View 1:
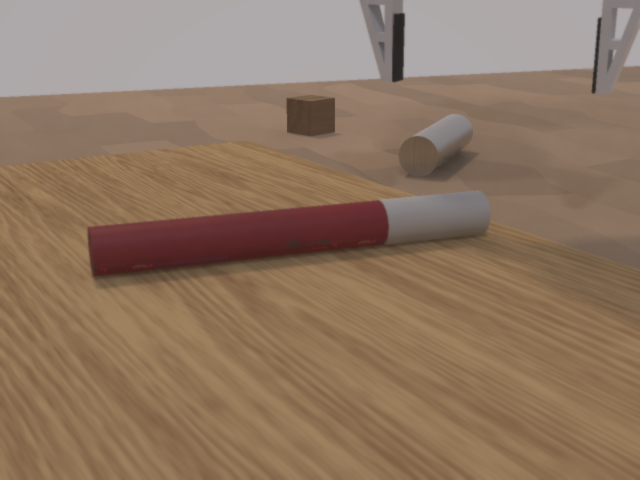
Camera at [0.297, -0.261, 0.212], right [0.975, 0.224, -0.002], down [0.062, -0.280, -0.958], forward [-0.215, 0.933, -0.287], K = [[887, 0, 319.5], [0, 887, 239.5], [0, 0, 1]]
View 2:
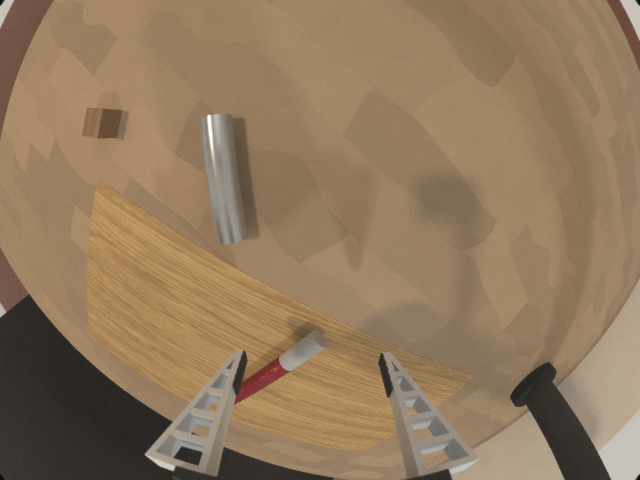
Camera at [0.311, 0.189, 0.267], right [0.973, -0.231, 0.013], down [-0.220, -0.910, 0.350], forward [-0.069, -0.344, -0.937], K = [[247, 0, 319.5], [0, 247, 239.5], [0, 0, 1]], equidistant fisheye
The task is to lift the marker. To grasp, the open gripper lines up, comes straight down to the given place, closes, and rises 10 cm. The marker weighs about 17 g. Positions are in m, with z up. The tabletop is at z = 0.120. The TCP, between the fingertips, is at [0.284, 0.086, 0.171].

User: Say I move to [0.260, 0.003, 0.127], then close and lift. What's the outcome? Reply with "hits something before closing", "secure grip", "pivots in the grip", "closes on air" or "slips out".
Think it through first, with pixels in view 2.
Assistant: Open fingertips: [268, 382] and [351, 383]
Their height above the table: 0.007 m
Way in: a finger hits the marker at [260, 386].
Answer: hits something before closing
